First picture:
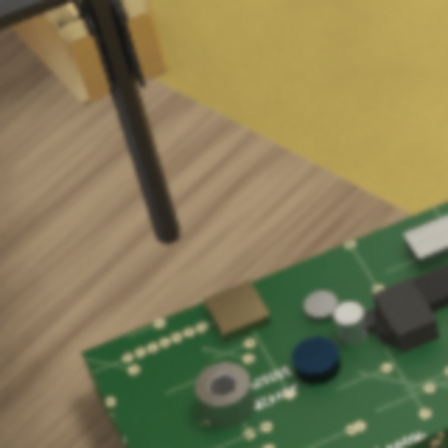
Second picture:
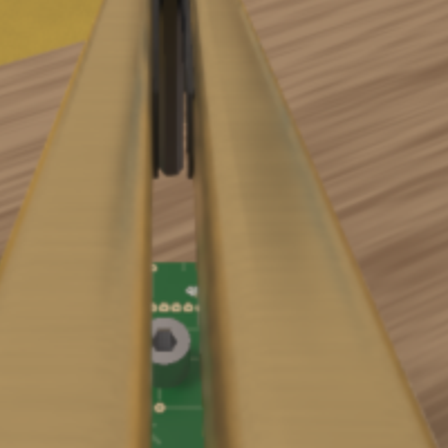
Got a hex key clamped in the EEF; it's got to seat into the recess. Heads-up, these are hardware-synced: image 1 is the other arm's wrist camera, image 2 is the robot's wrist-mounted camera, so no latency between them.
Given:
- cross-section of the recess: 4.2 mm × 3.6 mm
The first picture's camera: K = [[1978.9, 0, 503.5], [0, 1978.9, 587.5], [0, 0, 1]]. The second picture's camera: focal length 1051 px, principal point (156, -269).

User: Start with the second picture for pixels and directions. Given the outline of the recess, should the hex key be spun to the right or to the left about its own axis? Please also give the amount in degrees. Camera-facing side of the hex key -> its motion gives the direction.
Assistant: 0°

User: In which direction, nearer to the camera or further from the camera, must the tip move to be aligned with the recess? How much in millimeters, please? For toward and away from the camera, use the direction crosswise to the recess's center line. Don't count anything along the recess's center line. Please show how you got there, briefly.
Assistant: The second picture: tip at (171, 169), recess at (164, 340)
The first picture: tip at (169, 236), recess at (222, 384)
Let g be the gap along the axis, d the offset away from the second picture's camera, and s the offset to the right in the second picture
s ≈ 1.3 mm
In the second picture it looks 21.6 mm out along the axis: 0.64 g + 0.77 d = 21.6
In the first picture it looks 20.7 mm out along the axis: 0.65 g - 0.75 d - 0.13 s = 20.7
Solving: g = 32.9 mm, d = 0.7 mm
Answer: 0.7 mm nearer
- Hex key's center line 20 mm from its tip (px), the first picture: (135, 126)
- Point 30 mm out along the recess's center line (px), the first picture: (180, 243)
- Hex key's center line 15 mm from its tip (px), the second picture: (170, 85)
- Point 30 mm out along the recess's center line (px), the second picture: (162, 188)
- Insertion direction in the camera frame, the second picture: [0.01, 0.94, 0.34]
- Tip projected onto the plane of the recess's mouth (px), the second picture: (172, 335)
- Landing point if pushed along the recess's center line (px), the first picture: (216, 391)
